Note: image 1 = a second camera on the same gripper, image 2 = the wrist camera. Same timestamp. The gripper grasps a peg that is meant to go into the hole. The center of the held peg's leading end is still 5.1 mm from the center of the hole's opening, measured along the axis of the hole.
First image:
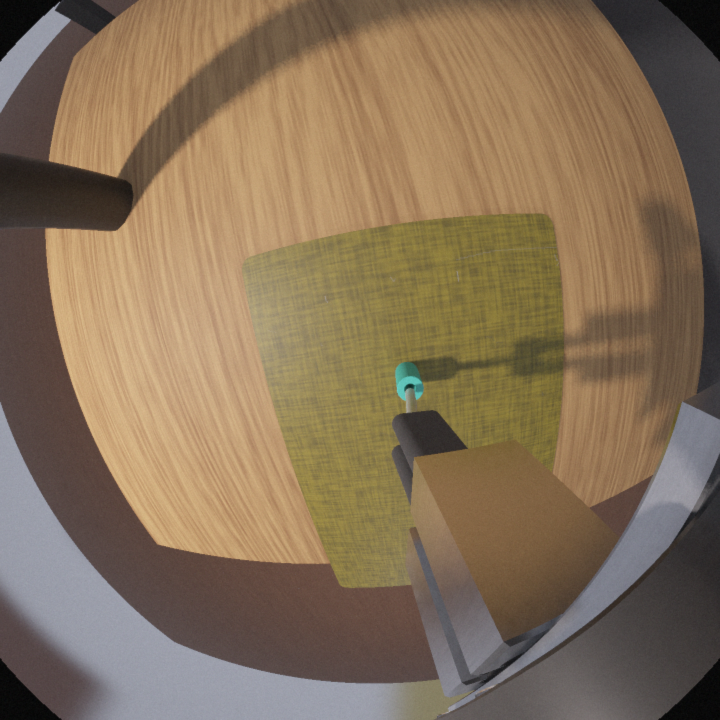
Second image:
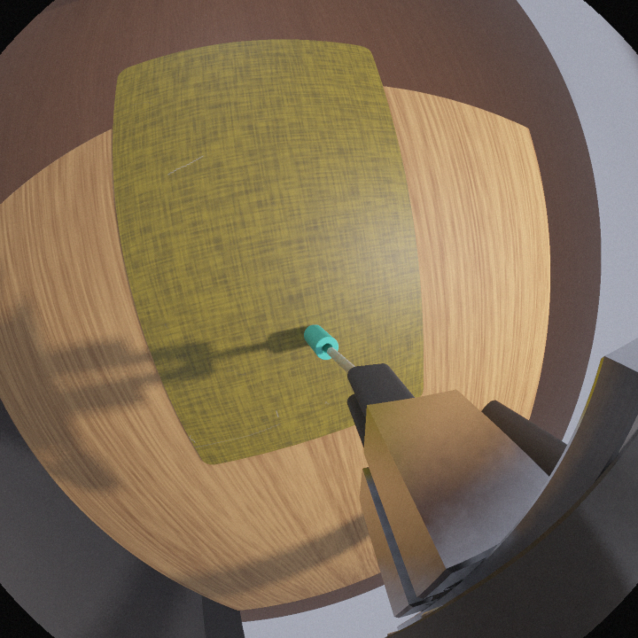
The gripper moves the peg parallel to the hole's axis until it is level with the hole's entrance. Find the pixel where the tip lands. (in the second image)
(328,348)
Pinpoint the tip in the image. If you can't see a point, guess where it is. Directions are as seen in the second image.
(330,350)
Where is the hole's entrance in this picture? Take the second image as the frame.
(327,348)
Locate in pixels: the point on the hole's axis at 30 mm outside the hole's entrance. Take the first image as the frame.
(415,408)
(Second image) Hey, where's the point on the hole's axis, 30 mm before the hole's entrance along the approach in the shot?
(343,365)
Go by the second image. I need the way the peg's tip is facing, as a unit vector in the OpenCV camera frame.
[-0.33, -0.22, 0.92]
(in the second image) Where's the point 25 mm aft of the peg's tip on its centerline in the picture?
(345,364)
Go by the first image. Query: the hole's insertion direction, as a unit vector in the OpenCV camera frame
[0.08, -0.26, 0.96]
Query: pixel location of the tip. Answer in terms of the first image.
(410,392)
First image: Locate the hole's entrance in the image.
(410,389)
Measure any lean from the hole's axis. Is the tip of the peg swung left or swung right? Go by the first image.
It's swung right.
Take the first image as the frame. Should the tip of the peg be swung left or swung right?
It should be swung left.
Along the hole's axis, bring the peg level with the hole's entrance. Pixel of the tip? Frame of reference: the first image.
(409,389)
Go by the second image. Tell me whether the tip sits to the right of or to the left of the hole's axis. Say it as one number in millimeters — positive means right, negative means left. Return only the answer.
+0.6
